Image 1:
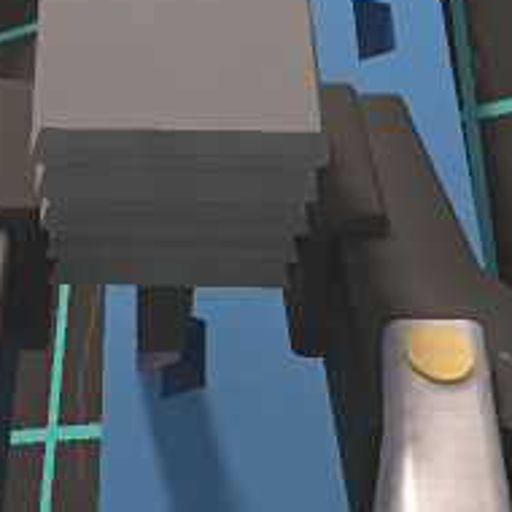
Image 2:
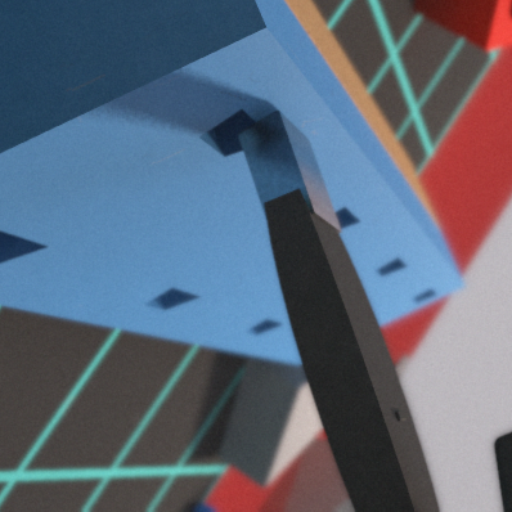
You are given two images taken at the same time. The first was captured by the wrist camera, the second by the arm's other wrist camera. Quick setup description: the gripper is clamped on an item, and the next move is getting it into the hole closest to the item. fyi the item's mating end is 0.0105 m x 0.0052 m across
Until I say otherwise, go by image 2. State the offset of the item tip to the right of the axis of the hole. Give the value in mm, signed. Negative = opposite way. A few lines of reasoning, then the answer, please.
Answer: Tip at (271, 132), hole at (235, 136)
Gap along the axis ≈ 0.3 mm
Pushed straight in, it lands at (270, 130)
Its miss has a component of 34.5 px right
Scale that way ≈ 9.68 px/mm
Offset = 34.5 / 9.68 = 3.6 mm
So: 3.6
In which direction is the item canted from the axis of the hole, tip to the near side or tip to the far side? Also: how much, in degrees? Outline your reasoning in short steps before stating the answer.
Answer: Tip at (271, 132)
30 mm back along its center line: (364, 403)
If it were straight, that would be at (381, 396)
The difference has a component of 0.4 px to the far side
At about 1.04 px/mm, that's 0.4 / 1.04 = 0.4 mm
Its tail end leans asin(0.4 / 30) = 1° that way, so its tip points to the near side
So: 1 degree to the near side
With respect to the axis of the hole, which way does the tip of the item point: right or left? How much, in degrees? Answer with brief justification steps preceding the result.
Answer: Tip at (271, 132)
30 mm back along its center line: (364, 403)
If it were straight, that would be at (381, 396)
The difference has a component of 18.3 px left
At about 10.35 px/mm, that's 18.3 / 10.35 = 1.8 mm
Its tail end leans asin(1.8 / 30) = 3° that way, so its tip points right
So: 3 degrees right
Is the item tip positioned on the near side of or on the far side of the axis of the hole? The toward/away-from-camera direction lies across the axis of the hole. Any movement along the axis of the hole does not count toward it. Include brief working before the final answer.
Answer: Image 2: tip at (271, 132), hole at (235, 136)
Image 1: tip at (157, 329), hole at (183, 351)
Let g be the gap along the axis, d the offset away from image 2's camera, and s the offset to the right in image 2
s ≈ 3.6 mm
In image 2 it looks 1.0 mm out along the axis: 0.92 g + 0.4 d - 0.01 s = 1.0
In image 1 it looks 2.7 mm out along the axis: 0.27 g + 0.93 d + 0.26 s = 2.7
Solving: g = 0.3 mm, d = 1.8 mm
So: far side
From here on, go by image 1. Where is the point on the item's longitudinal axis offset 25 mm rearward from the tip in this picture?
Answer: (161, 255)
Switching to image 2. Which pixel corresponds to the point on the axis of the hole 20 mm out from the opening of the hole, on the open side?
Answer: (307, 311)
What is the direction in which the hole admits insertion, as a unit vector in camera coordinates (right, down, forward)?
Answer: [-0.41, -0.88, 0.25]
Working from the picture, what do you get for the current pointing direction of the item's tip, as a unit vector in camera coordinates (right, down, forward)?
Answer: [-0.35, -0.90, 0.25]
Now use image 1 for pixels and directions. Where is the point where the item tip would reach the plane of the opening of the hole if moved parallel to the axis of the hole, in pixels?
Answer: (157, 329)
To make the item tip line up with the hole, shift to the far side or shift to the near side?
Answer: near side
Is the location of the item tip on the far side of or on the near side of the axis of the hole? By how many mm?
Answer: 2.8 mm to the far side
